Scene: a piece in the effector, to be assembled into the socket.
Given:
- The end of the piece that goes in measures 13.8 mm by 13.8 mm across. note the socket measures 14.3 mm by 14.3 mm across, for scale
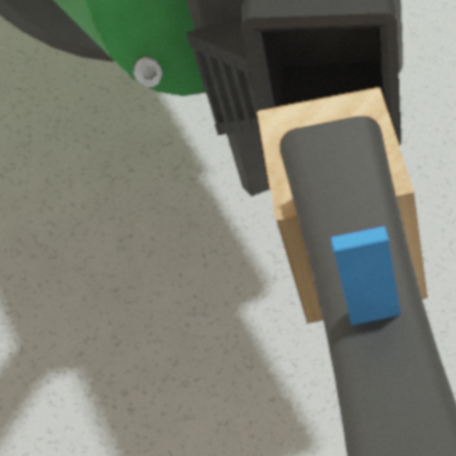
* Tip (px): (330, 152)
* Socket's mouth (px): (327, 88)
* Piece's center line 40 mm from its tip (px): (390, 395)
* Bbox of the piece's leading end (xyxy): [261, 88, 391, 210]
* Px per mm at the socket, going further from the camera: 7.4
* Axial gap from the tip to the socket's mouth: 12.9 mm
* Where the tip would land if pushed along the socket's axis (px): (328, 89)
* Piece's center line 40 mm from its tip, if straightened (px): (338, 422)
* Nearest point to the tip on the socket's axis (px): (329, 152)
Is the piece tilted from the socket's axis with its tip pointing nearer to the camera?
No
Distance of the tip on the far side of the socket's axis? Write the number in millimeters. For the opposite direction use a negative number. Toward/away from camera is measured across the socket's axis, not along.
0.0
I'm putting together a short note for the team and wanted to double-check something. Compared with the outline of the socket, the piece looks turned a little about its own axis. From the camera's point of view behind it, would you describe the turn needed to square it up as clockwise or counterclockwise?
Clockwise
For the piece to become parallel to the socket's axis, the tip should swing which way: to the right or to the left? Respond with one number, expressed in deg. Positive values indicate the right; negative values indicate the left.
7
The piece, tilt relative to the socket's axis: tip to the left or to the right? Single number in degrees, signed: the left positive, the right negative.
7
